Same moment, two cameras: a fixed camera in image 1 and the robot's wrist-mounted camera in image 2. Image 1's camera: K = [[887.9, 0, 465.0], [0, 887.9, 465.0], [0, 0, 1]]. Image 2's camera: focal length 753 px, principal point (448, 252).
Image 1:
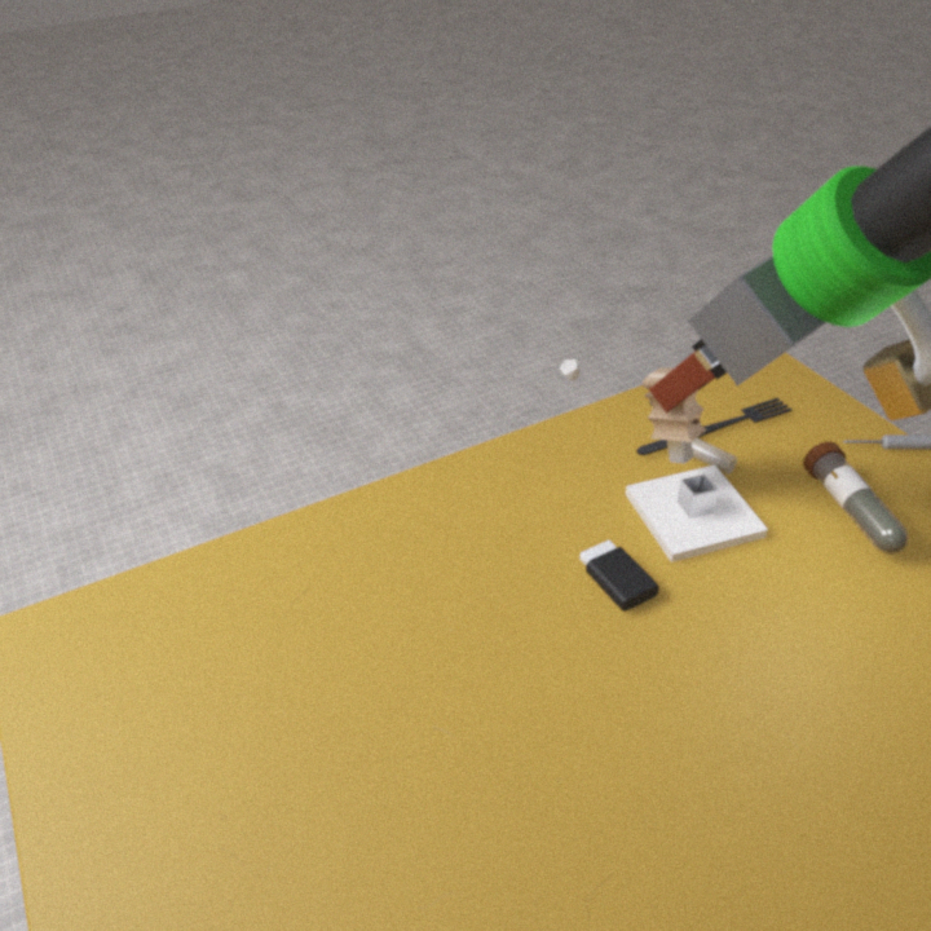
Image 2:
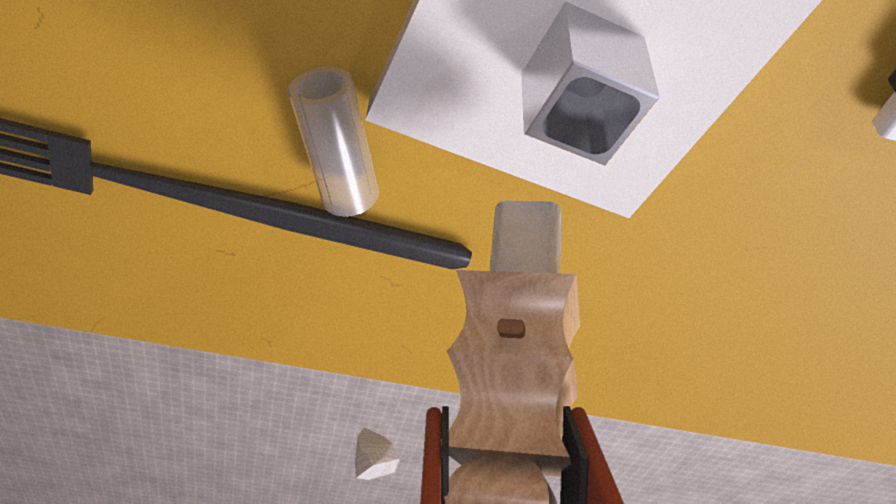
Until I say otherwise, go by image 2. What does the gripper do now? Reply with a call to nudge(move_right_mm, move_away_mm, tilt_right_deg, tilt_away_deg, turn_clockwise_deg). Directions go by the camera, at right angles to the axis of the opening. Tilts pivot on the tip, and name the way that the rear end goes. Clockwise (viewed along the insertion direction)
nudge(14.2, -22.0, 7, -20, 33)
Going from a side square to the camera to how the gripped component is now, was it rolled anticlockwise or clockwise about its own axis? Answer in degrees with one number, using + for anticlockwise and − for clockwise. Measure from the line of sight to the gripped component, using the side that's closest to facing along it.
6
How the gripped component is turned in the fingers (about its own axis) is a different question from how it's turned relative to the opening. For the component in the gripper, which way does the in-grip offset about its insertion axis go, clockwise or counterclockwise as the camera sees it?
counterclockwise
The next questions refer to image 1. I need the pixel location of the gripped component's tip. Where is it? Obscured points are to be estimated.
(681, 459)
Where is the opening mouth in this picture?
(699, 484)
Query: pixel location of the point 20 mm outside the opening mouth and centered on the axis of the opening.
(703, 463)
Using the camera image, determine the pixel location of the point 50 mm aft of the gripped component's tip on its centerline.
(673, 395)
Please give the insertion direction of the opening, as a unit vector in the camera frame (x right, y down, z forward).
[0.03, 0.76, 0.65]
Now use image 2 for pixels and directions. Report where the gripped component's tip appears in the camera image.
(529, 214)
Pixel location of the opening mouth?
(590, 117)
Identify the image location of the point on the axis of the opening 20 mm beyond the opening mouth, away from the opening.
(600, 185)
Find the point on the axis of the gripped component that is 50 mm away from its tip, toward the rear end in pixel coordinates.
(512, 447)
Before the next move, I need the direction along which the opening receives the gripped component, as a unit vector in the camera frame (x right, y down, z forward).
[0.04, -0.73, 0.68]
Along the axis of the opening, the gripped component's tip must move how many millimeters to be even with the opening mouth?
3.0 mm
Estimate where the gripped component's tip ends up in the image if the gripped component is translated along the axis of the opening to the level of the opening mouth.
(528, 204)
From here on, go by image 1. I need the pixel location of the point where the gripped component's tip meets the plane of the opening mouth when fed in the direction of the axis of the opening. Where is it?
(681, 462)
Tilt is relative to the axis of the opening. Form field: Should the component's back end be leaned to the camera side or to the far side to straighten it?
The back end should be leaned 15° to the camera side.
